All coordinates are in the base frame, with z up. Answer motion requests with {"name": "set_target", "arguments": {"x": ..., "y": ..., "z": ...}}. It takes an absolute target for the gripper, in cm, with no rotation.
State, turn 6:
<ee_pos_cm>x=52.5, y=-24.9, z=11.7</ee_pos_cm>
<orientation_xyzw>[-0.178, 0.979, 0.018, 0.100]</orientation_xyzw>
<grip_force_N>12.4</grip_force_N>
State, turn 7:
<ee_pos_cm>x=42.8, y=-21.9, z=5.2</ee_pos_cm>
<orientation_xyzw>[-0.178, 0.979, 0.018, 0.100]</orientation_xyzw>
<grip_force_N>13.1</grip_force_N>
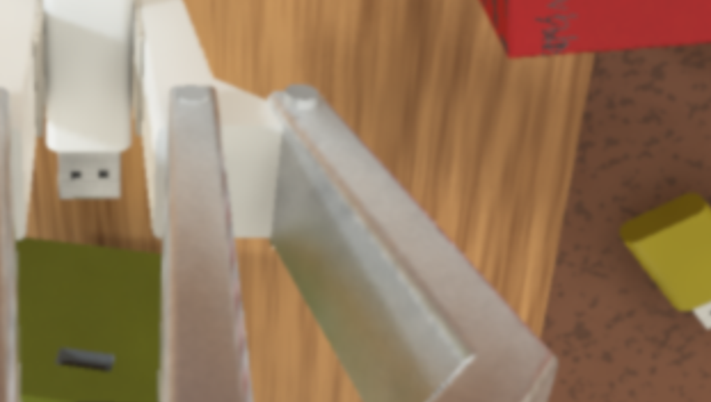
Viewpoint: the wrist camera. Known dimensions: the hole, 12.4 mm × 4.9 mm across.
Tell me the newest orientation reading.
[-0.178, 0.979, 0.018, 0.100]
